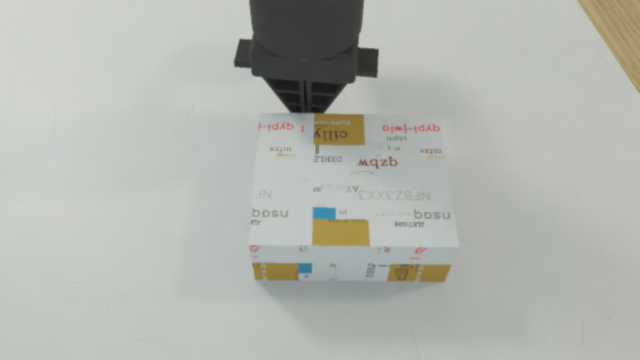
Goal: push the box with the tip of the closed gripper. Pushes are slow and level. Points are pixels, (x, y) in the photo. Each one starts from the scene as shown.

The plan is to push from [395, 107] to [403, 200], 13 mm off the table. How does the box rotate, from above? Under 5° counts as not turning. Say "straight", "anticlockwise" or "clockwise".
clockwise

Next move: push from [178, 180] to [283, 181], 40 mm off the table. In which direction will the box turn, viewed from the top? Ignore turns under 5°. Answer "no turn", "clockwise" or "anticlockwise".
no turn

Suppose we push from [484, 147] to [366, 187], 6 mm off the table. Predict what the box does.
It slides, and turns counterclockwise by about 10° (seen from above).
